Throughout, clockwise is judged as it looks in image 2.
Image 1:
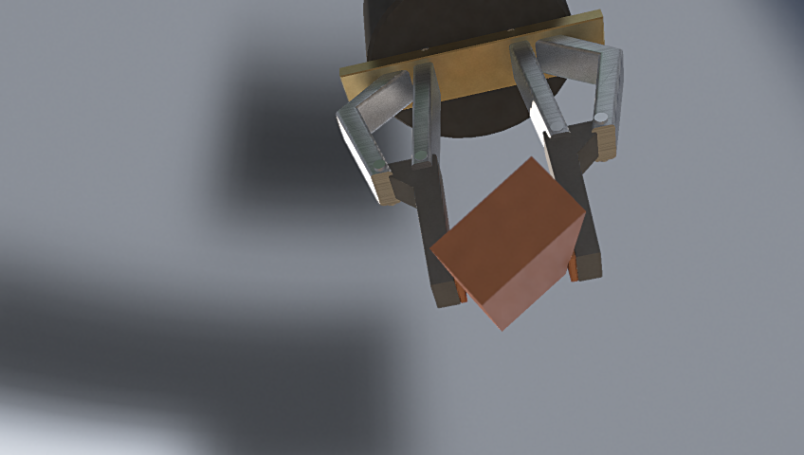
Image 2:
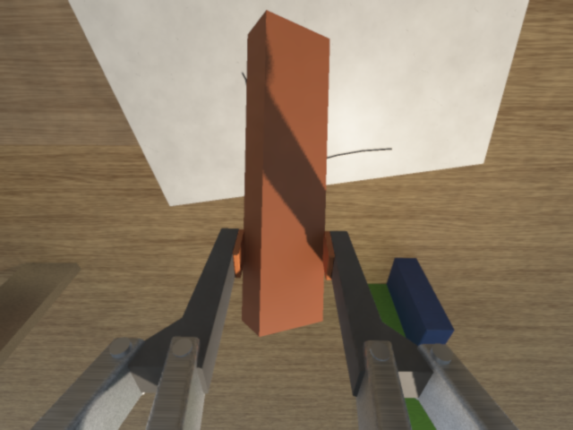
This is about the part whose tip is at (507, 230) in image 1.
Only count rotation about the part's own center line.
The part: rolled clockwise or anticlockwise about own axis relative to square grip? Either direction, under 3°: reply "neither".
Clockwise
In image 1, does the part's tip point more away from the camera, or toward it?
Toward
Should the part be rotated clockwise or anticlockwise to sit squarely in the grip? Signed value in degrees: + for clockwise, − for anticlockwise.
-31
